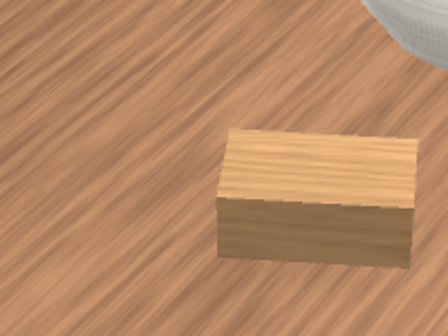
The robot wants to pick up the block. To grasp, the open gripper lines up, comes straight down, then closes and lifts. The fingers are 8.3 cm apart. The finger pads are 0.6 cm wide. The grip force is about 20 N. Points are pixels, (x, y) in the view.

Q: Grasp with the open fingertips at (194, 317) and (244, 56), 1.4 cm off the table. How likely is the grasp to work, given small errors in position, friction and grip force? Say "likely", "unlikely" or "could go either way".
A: could go either way
